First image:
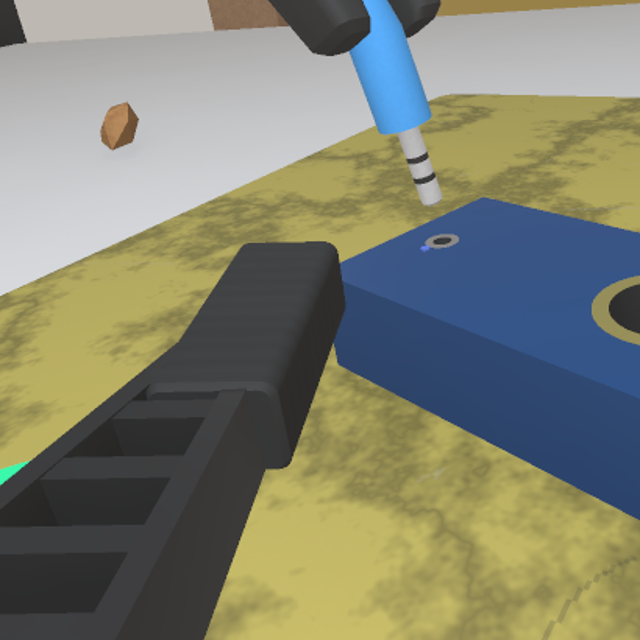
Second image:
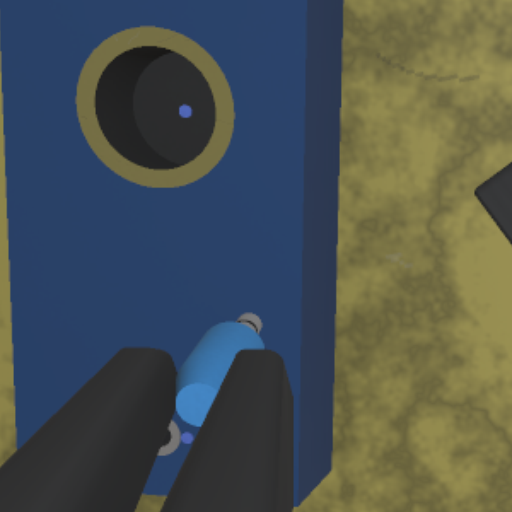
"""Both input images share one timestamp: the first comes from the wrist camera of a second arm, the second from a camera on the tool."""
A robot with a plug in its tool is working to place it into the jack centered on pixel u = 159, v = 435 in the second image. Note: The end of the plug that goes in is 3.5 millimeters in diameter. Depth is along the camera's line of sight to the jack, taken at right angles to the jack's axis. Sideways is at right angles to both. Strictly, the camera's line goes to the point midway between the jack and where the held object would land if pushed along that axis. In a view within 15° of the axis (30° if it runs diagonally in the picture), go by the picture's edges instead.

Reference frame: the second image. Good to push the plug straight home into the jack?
No. Swing the plug's back end 10° up in the image and 4° farther from the camera, pivoting on its tip. Shift the plug 0.0080 m down in the image and 0.0329 m farther from the camera. Then guide it straight in.
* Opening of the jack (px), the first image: (442, 241)
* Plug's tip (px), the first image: (433, 202)
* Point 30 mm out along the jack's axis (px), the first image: (424, 104)
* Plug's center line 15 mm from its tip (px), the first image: (403, 117)
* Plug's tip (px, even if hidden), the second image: (250, 323)
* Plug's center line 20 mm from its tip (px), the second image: (224, 365)
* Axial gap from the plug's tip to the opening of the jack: 0.0213 m
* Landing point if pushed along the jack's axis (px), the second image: (293, 301)
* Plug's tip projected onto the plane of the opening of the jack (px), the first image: (448, 317)

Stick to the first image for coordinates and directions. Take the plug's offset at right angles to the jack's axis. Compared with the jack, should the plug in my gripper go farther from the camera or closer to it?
It should go farther from the camera.

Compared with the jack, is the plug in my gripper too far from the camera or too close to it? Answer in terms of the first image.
It's too close to the camera.
